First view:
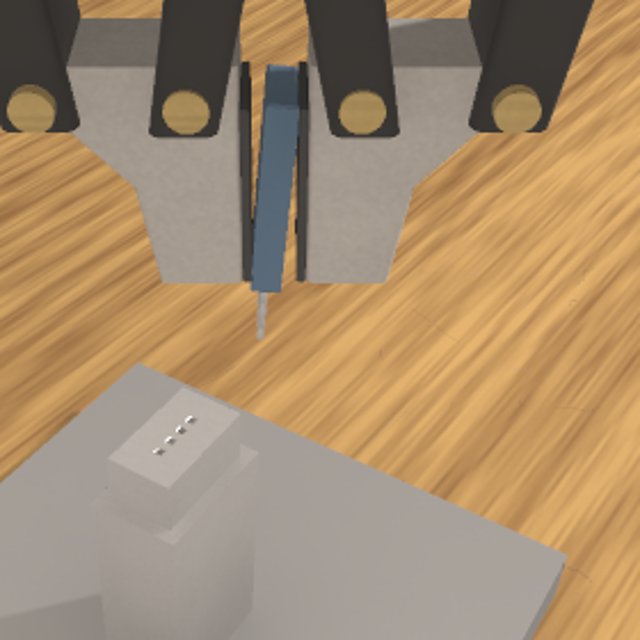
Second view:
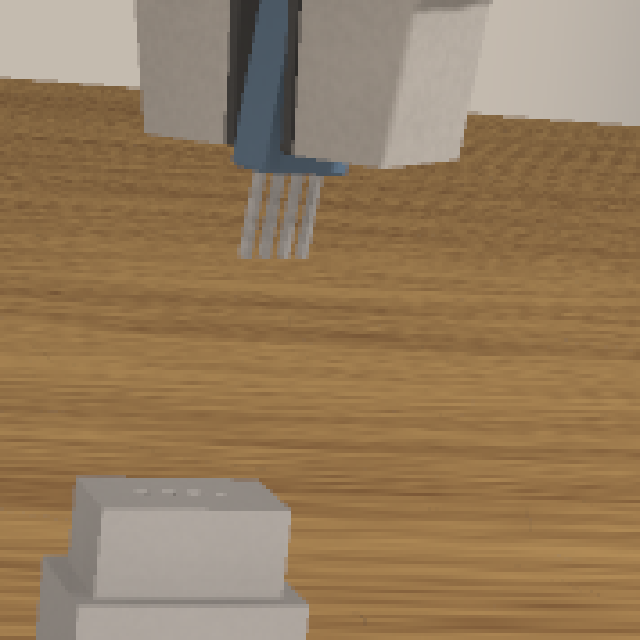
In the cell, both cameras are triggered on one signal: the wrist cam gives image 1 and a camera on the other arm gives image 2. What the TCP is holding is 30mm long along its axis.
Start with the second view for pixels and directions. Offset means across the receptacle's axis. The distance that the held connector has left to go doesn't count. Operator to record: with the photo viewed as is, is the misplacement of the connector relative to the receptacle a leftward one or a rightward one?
Rightward
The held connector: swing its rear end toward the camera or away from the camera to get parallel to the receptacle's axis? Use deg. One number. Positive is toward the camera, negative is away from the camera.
1
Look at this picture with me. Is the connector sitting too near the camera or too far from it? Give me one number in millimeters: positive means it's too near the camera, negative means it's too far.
+10.5 mm
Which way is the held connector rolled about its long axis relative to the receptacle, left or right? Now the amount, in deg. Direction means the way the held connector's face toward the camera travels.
32° right
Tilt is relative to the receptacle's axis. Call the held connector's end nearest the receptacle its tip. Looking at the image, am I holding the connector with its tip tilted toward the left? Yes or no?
Yes
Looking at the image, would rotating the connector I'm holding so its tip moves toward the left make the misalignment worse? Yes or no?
Yes
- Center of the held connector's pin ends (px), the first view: (260, 319)
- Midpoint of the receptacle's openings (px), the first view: (176, 435)
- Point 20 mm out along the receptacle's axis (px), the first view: (172, 323)
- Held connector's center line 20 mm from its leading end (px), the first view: (274, 172)
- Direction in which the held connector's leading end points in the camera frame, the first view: [-0.09, 0.78, 0.61]
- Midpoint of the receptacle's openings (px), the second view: (182, 493)
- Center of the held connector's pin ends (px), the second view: (273, 257)
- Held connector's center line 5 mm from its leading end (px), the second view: (284, 199)
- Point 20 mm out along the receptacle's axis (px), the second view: (203, 279)
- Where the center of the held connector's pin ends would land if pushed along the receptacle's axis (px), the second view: (244, 532)
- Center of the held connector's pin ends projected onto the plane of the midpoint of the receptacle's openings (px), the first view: (255, 459)
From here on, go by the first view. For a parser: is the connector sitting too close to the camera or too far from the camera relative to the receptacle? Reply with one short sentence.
It is too close to the camera.
